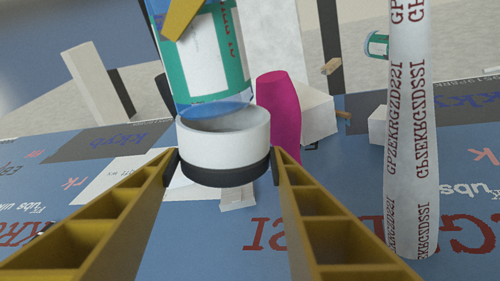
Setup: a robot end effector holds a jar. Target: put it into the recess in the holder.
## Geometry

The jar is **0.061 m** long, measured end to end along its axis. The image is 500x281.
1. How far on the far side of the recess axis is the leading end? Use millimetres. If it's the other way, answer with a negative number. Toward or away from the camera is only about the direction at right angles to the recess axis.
2.9

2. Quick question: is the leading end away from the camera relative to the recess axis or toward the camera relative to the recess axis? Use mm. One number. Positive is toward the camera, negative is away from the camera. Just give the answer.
-2.9

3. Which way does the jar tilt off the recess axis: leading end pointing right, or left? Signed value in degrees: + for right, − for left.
10.1

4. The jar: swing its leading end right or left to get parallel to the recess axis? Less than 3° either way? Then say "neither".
left

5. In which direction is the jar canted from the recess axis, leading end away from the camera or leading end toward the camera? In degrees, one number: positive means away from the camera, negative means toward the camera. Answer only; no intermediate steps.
-2.2

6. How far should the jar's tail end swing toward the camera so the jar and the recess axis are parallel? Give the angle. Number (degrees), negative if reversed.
2.2
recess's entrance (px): (223, 115)
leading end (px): (216, 107)
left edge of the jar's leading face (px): (183, 114)
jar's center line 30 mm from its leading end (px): (198, 33)
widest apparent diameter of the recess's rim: 86 px
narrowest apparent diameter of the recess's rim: 30 px
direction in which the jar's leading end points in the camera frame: [0.19, 0.90, 0.40]
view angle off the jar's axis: 73.6°
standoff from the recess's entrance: 2.7 mm
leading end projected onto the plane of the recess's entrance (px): (217, 113)
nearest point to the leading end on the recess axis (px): (223, 109)
